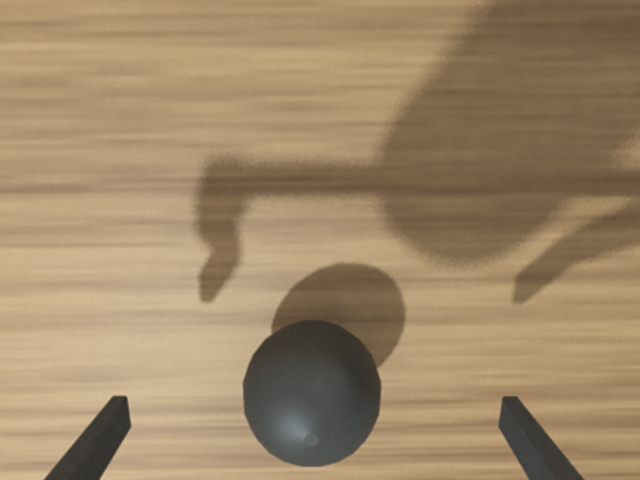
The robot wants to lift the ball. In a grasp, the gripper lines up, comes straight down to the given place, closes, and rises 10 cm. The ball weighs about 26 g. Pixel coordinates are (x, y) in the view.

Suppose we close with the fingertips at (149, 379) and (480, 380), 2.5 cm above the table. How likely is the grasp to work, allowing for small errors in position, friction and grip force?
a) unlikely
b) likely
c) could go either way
b
